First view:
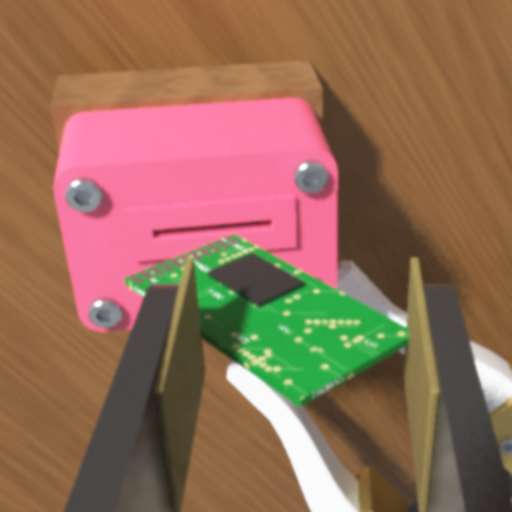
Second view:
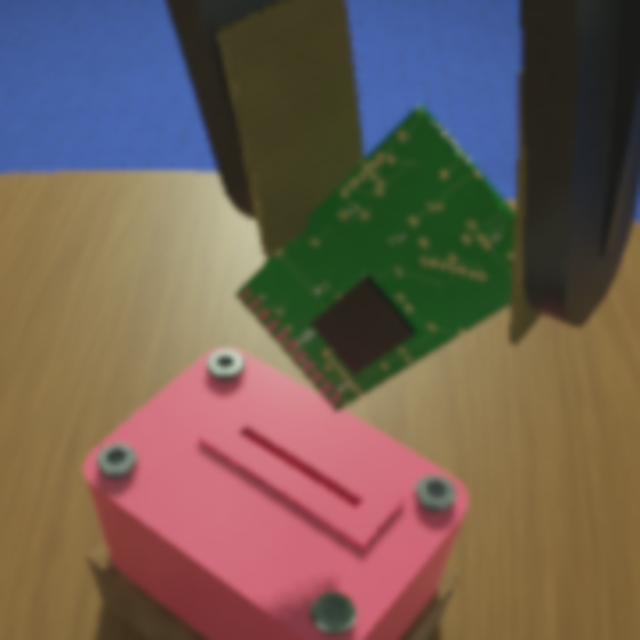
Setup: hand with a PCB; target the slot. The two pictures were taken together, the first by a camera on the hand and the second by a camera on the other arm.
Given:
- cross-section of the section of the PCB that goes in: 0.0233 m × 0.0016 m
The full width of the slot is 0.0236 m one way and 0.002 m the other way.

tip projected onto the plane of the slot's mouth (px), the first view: (177, 211)
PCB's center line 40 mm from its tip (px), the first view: (331, 350)
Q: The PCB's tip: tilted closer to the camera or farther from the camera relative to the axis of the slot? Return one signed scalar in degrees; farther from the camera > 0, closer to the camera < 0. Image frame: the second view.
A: +17
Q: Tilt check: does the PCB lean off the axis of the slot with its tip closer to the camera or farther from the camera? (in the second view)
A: farther
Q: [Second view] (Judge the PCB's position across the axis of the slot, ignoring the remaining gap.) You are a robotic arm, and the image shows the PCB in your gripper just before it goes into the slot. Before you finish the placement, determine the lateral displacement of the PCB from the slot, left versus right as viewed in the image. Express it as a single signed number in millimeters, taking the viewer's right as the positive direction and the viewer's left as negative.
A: -3 mm
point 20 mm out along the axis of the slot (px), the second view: (304, 379)
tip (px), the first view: (181, 258)
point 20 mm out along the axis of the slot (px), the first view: (221, 283)
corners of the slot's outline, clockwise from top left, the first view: (153, 230), (272, 220), (272, 228), (154, 239)
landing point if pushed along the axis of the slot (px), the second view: (285, 427)
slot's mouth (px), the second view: (299, 465)
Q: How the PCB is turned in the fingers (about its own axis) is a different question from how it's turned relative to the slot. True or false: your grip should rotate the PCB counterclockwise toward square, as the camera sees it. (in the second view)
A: False
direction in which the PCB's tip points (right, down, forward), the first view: [-0.67, -0.37, 0.64]
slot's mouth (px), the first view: (213, 229)
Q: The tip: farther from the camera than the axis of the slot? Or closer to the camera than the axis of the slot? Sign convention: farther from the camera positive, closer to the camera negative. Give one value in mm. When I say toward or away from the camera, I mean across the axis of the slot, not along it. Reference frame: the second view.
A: +8
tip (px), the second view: (287, 351)
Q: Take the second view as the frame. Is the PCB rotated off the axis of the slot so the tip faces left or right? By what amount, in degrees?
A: left, 27°
